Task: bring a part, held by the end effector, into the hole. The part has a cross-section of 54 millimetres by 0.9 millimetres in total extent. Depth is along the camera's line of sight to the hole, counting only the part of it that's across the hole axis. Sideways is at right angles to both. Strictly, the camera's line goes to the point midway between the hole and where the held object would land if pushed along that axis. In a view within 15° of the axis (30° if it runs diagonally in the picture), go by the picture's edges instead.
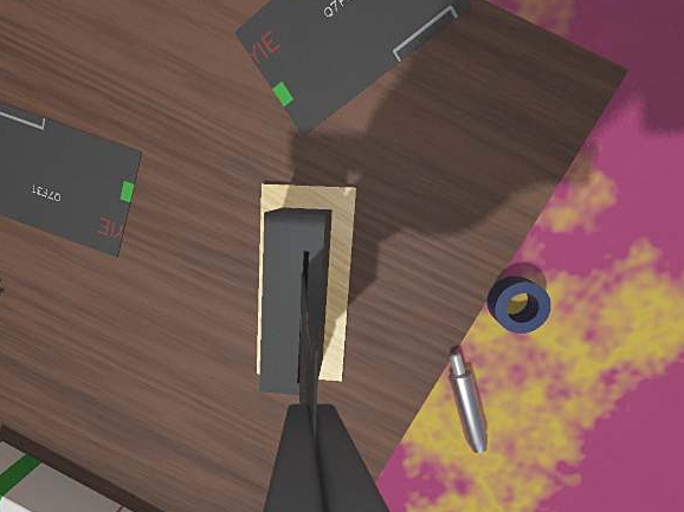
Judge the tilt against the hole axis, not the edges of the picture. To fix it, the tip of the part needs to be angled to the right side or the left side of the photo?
It needs to be angled to the right side.
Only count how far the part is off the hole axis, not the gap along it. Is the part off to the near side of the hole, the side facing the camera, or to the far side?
far
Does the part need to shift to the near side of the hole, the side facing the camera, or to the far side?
near
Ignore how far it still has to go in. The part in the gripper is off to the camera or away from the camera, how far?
Away from the camera, 7.1 mm.
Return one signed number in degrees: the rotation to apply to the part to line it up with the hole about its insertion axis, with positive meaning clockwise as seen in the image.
1.9
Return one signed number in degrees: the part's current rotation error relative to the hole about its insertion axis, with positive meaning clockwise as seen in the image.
-1.9
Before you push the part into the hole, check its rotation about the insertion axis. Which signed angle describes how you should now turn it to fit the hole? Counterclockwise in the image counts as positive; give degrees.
-1.9°
